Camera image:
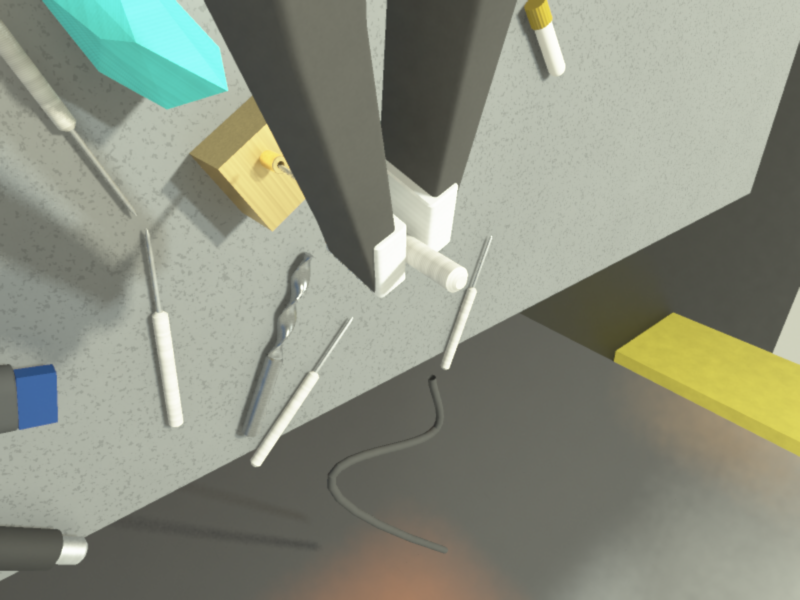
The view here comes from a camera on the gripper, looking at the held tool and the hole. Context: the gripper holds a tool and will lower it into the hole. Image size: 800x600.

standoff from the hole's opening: 10 mm

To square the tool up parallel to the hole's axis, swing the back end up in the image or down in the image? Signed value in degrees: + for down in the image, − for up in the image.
-4

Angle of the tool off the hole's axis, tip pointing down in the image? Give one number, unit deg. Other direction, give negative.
-4
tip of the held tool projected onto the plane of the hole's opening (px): [265, 159]
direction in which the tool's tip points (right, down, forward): [-0.58, -0.44, 0.68]
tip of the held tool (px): [278, 165]

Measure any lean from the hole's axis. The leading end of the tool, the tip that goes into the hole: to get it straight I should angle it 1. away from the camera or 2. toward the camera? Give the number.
2

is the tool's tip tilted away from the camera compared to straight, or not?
yes
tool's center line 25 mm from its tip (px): [309, 185]
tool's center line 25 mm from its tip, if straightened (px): [314, 181]
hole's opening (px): [280, 165]

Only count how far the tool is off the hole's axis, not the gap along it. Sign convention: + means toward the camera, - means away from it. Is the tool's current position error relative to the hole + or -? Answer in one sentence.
The error is +.

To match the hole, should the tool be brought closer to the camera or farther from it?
Farther
